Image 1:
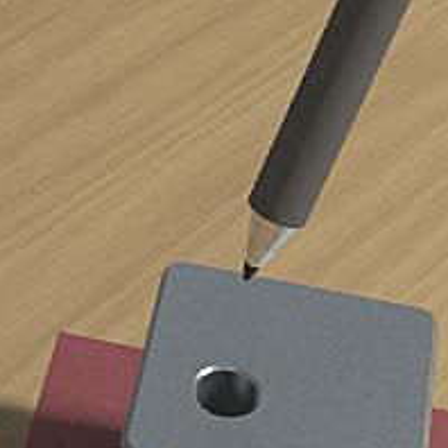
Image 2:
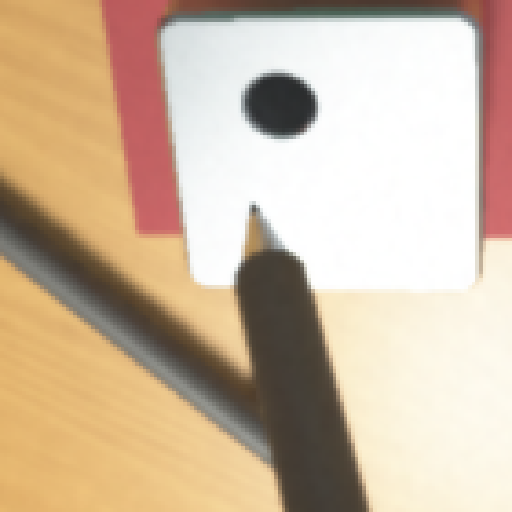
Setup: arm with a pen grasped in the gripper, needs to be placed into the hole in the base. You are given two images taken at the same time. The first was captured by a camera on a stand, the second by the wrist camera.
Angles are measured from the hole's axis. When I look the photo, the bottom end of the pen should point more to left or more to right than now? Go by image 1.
right
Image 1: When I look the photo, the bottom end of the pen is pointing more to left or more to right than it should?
left
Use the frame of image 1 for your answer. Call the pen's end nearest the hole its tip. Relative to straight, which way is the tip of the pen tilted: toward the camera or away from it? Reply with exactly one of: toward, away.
toward
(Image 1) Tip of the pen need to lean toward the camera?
No
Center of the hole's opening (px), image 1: (226, 391)
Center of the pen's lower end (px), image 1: (245, 279)
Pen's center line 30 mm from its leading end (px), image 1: (349, 54)
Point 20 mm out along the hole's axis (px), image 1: (245, 272)
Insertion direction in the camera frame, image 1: [-0.04, 0.78, 0.63]
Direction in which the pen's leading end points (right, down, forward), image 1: [-0.32, 0.86, 0.40]
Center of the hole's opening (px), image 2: (280, 106)
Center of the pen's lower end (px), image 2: (252, 203)
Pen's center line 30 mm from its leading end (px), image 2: (312, 452)
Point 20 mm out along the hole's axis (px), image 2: (252, 207)
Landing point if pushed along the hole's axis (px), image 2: (278, 106)
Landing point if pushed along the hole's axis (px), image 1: (226, 391)
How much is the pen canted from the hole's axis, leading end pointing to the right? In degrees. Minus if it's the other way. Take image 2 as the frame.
-20
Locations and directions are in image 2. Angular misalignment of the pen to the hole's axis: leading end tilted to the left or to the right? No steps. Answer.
Left
